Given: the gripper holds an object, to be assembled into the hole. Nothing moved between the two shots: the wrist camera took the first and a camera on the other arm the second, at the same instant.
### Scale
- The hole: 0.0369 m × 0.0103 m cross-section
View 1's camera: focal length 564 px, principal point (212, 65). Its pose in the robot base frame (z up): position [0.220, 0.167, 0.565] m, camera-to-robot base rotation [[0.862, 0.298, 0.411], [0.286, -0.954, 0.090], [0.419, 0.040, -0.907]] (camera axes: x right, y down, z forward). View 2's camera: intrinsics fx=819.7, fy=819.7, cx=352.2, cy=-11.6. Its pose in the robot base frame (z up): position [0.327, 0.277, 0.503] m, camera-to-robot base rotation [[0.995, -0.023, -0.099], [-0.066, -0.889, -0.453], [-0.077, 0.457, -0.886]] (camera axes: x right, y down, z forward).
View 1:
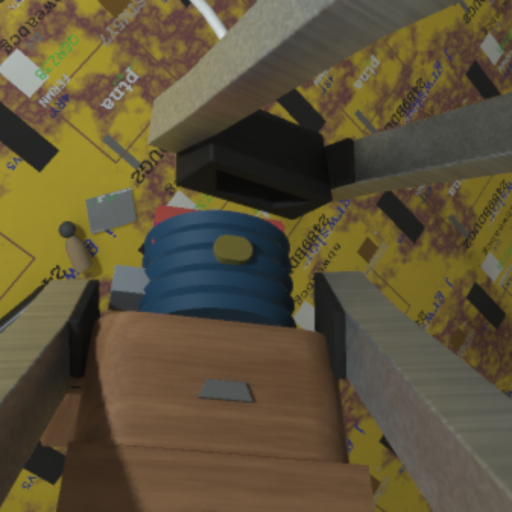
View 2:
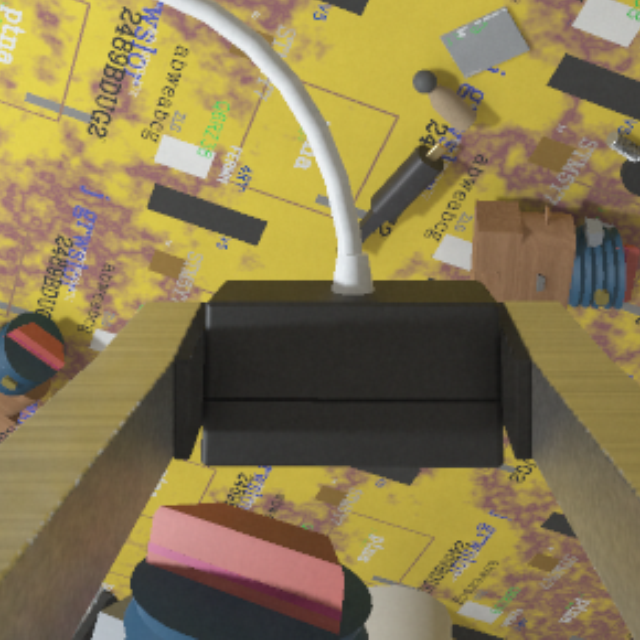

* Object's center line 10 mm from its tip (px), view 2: (251, 597)
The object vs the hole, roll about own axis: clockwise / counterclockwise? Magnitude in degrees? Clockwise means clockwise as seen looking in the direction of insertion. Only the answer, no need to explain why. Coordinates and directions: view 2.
24° counterclockwise
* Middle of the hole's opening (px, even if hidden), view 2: (352, 443)
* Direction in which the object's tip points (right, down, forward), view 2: [0.12, -0.96, 0.26]
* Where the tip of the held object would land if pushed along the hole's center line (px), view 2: (261, 443)
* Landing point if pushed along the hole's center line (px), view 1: (216, 180)
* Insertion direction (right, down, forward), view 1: [-0.01, -0.79, 0.62]
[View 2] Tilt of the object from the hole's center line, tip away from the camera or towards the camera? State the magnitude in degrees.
5° away
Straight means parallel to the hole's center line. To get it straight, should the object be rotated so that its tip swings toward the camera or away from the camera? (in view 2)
Toward the camera
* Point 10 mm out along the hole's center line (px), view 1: (258, 225)
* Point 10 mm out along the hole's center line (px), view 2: (352, 510)
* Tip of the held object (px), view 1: (217, 221)
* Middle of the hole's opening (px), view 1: (256, 193)
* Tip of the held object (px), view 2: (260, 526)
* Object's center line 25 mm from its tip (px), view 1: (215, 313)
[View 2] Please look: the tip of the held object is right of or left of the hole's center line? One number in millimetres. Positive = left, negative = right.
14.8
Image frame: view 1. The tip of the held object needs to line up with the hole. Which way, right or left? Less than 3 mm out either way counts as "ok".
Right
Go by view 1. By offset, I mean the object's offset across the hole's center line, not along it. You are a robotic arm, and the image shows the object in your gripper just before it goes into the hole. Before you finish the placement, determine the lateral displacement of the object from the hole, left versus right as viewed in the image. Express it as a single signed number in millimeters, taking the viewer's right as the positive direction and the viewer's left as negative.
-11.4 mm
